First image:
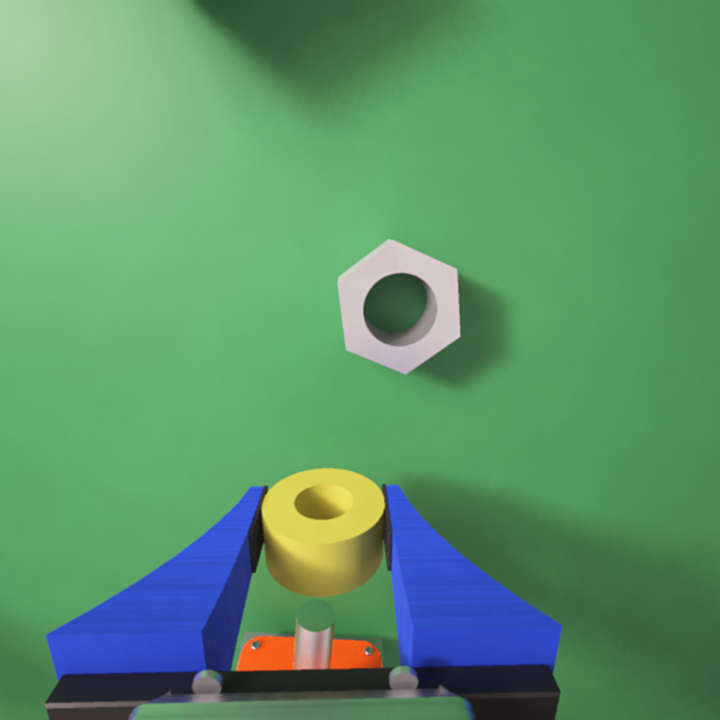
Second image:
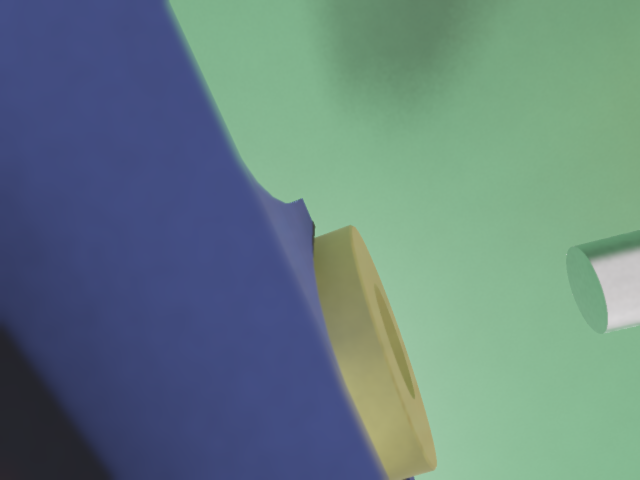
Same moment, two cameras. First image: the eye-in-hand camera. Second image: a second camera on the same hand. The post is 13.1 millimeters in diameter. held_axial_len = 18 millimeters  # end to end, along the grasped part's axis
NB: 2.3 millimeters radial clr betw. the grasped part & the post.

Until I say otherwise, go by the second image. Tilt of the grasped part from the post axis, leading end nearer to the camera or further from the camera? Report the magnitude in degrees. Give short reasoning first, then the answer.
If it were straight, the grasped part would be seen about 92° from end-on
It's seen about 95° from end-on
Its rear end leans 95 - 92 = 3° further from the camera, so its leading end points nearer to the camera
Answer: nearer, 3°

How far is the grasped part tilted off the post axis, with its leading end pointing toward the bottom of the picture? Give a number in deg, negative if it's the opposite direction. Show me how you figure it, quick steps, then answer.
Leading end at (394, 339)
10 mm back along its center line: (331, 359)
If it were straight, that would be at (329, 354)
The difference has a component of 5.5 px toward the bottom of the picture
At about 6.8 px/mm, that's 5.5 / 6.8 = 0.8 mm
Its rear end leans asin(0.8 / 10) = 5° that way, so its leading end points toward the top of the picture
Answer: -5

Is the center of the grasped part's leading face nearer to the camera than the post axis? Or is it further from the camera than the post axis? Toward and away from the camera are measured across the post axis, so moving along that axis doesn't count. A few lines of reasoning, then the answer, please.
The second image: leading end at (394, 339), post at (585, 289)
The first image: leading end at (324, 550), post at (316, 614)
Let g be the gap along the axis, d the offset away from the second image's camera, and s the offset downward in the second image
s ≈ 0.6 mm
In the second image it looks 26.5 mm out along the axis: 0.95 g + 0.3 d = 26.5
In the first image it looks 1.0 mm across the axis (right is positive): -0.55 d - 0.83 s = 1.0
Solving: g = 28.8 mm, d = -2.7 mm
Answer: nearer

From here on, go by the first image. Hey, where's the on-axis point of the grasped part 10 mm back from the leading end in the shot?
(324, 523)

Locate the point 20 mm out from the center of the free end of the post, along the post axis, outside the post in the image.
(320, 566)

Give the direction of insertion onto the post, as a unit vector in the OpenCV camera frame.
[-0.10, 0.95, 0.29]

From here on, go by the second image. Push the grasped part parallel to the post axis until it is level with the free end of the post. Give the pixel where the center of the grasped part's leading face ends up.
(593, 292)

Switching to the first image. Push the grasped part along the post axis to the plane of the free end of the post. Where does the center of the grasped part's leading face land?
(318, 621)

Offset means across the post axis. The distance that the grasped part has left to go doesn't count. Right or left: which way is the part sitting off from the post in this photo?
right
